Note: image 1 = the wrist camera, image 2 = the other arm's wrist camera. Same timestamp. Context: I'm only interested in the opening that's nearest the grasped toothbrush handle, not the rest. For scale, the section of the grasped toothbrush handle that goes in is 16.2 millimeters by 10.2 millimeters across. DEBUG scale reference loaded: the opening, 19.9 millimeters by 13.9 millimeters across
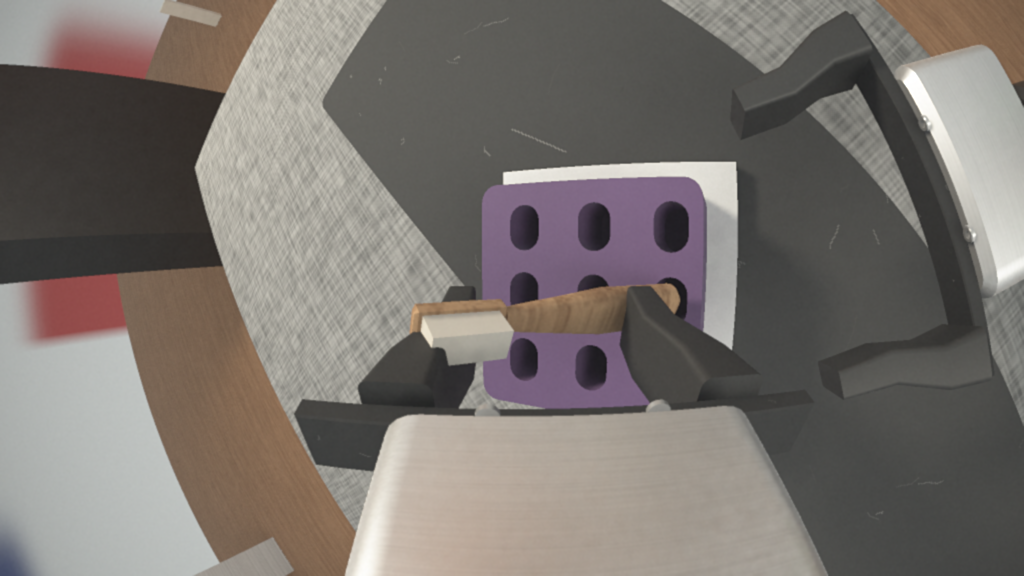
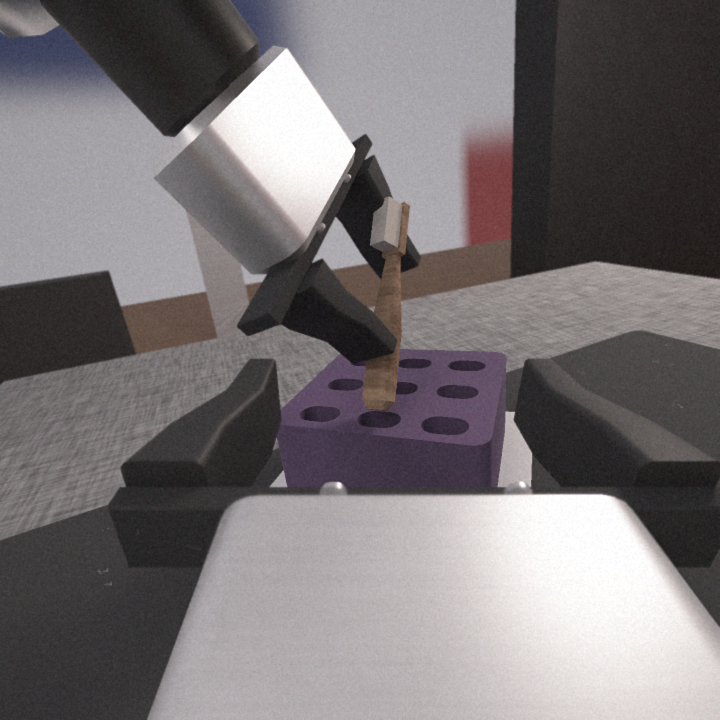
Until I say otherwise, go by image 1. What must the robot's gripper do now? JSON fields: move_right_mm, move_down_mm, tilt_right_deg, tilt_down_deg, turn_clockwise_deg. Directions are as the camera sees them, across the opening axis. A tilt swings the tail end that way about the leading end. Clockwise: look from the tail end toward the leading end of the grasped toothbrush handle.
{"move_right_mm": -1.5, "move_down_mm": 0.3, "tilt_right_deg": 34, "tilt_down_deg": 0, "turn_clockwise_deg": -27}
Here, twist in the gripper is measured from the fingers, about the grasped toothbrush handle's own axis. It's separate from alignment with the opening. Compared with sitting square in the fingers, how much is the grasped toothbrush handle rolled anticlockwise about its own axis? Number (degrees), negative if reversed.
-27
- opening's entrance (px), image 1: (669, 302)
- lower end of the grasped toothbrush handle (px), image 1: (671, 303)
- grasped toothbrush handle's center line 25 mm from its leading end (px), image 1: (623, 308)
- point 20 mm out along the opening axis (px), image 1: (662, 309)
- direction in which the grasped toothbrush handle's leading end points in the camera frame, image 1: [0.88, -0.04, 0.47]
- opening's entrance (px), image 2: (378, 419)
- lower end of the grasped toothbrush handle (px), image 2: (377, 410)
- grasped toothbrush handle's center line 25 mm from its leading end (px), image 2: (383, 353)
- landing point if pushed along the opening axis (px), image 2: (378, 420)
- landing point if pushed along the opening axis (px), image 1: (673, 302)
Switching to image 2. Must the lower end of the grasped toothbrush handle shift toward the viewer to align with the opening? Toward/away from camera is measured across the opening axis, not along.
no
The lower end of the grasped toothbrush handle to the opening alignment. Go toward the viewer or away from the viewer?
away
